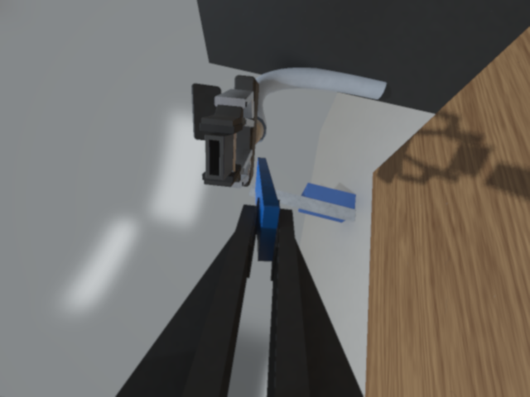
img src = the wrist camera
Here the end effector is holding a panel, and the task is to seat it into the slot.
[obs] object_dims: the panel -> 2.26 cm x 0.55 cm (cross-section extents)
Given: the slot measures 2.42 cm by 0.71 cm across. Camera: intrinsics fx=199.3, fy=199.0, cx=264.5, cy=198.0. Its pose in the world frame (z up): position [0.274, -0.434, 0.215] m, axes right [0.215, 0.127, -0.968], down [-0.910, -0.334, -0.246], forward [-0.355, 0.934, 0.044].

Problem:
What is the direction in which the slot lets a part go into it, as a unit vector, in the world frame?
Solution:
[0.00, 1.00, 0.07]
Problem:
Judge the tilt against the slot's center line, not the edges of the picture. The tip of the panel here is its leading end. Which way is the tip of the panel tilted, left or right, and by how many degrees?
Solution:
Left, 6.6 degrees
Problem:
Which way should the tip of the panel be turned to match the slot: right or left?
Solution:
Right
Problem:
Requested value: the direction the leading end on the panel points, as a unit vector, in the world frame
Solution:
[0.02, 0.98, 0.19]
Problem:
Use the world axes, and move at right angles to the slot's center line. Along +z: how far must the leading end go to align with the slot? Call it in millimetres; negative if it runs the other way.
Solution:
+32.9
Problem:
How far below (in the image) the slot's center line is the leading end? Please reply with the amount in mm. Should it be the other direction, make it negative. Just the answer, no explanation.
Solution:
+10.1
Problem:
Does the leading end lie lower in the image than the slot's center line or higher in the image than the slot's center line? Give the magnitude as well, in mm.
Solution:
10.1 mm lower
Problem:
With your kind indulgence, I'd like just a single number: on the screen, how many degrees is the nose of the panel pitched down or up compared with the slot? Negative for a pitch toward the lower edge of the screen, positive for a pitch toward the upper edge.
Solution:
+2.8°
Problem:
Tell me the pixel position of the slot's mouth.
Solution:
(214, 158)
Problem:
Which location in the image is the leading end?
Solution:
(260, 173)
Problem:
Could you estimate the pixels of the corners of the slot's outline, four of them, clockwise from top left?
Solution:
(209, 139), (219, 140), (219, 175), (209, 174)
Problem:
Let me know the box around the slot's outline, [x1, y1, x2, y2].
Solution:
[209, 139, 219, 175]
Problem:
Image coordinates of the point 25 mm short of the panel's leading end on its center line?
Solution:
(261, 185)
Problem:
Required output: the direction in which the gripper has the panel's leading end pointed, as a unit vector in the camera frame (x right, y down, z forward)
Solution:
[-0.06, -0.40, 0.92]
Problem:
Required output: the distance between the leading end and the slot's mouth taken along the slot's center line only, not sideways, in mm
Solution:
0.9
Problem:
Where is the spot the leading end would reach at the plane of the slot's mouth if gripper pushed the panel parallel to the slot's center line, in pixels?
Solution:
(260, 173)
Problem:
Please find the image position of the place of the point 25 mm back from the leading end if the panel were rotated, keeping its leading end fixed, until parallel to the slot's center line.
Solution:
(256, 183)
